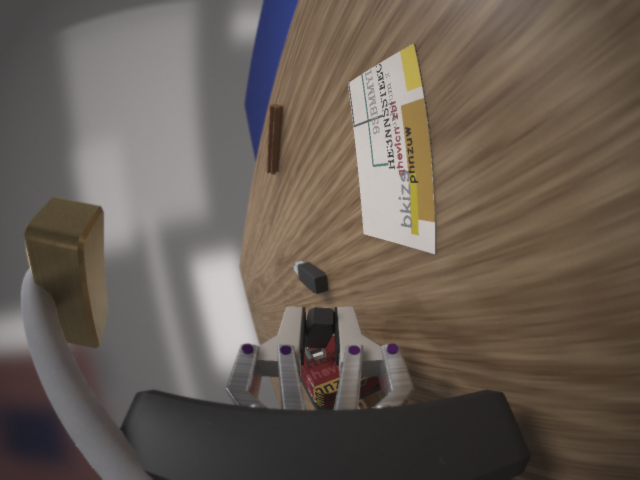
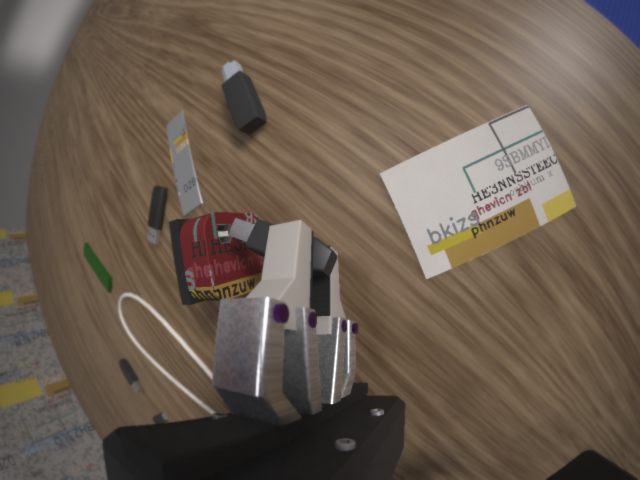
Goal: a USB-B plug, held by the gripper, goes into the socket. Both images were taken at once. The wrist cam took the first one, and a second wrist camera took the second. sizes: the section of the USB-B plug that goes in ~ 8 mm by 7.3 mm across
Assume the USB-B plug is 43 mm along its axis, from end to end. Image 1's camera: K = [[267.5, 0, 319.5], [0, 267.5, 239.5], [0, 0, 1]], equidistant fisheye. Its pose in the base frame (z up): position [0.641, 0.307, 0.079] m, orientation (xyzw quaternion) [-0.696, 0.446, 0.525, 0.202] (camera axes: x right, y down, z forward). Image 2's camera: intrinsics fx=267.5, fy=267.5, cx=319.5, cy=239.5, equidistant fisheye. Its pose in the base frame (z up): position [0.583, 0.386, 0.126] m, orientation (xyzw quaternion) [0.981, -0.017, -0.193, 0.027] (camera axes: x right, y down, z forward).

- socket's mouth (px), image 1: [317, 353]
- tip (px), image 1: [312, 344]
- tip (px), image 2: [236, 229]
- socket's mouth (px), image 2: [224, 233]
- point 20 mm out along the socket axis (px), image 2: [260, 225]
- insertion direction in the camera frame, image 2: [-0.91, 0.14, 0.38]
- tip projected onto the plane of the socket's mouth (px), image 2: [219, 233]
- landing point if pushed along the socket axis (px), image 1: [312, 354]
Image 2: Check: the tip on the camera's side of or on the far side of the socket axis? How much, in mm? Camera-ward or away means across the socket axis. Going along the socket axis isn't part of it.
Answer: camera's side, 3.2 mm
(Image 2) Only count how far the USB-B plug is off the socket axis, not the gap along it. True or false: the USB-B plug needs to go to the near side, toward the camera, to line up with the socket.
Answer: False
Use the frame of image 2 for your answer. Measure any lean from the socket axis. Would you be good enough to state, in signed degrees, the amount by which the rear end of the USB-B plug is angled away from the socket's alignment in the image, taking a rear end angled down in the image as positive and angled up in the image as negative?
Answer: +24°
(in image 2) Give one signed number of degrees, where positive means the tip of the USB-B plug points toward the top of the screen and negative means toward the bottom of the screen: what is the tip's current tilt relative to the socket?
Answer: 24
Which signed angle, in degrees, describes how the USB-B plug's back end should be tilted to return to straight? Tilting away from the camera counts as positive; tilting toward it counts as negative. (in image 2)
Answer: +6°
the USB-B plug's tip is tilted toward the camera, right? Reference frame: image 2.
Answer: no
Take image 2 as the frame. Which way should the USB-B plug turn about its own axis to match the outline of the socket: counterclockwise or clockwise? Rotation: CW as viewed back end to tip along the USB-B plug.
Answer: counterclockwise
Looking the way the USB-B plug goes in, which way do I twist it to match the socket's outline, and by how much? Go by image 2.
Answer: Counterclockwise, 24°
